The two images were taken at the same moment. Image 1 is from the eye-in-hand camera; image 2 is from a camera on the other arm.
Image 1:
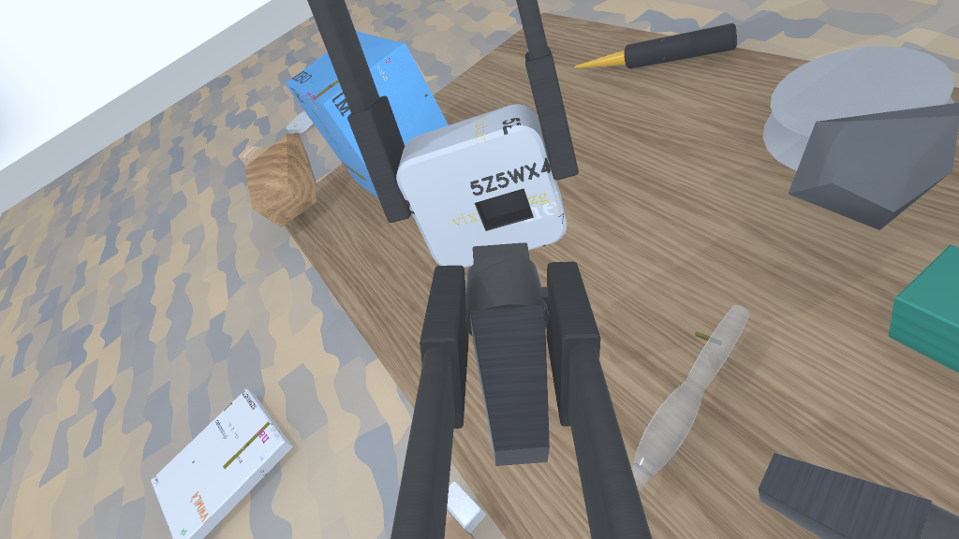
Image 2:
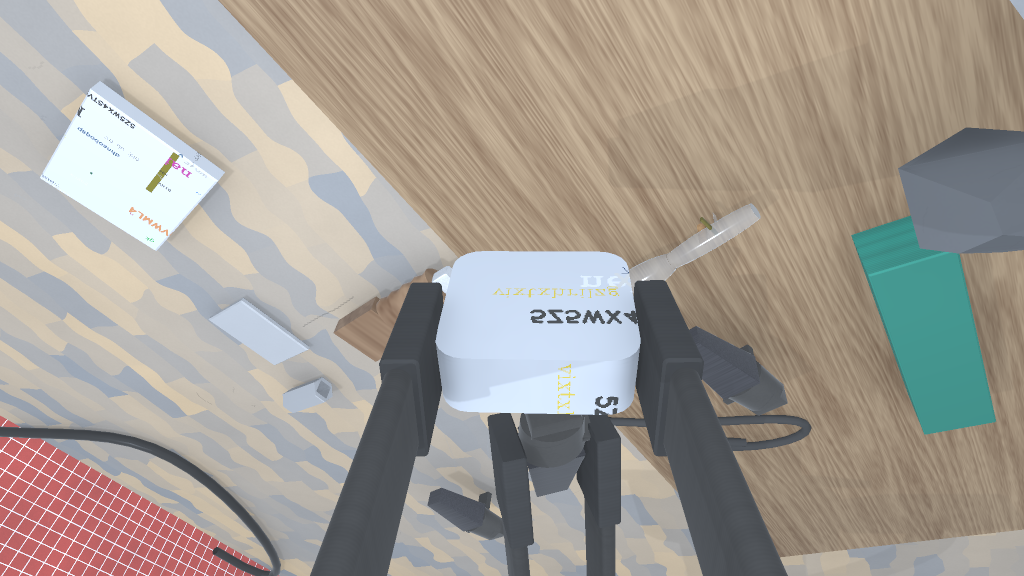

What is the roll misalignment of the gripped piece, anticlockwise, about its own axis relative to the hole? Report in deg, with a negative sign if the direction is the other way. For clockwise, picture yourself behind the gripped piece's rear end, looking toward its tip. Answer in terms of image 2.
-16
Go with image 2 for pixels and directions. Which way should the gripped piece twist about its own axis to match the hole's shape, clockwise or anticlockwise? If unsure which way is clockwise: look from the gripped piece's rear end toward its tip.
anticlockwise
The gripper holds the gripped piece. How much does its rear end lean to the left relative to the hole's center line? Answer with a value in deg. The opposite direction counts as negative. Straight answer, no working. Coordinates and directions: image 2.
1
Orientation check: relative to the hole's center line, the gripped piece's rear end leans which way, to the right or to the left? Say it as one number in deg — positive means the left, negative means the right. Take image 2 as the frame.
1
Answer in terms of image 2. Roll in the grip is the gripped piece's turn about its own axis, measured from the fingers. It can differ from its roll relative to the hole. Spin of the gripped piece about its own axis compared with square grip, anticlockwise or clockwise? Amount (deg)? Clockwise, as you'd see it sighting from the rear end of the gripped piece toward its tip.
0°
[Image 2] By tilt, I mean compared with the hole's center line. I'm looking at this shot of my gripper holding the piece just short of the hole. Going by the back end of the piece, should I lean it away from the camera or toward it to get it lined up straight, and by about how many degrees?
Toward the camera, 16°
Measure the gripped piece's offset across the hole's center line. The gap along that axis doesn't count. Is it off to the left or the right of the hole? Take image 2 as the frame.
left
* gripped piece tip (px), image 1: (500, 255)
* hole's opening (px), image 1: (504, 210)
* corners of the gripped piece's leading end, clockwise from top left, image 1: (473, 246), (525, 242), (525, 264), (475, 267)
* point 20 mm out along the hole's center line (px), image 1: (506, 251)
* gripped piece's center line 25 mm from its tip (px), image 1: (509, 342)
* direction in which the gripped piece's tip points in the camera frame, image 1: [-0.06, -0.78, 0.62]
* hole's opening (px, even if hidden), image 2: (560, 345)
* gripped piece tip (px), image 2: (552, 407)
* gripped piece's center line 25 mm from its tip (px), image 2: (550, 447)
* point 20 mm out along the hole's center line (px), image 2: (559, 405)
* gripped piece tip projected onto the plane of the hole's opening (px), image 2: (553, 345)
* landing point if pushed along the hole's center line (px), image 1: (498, 212)
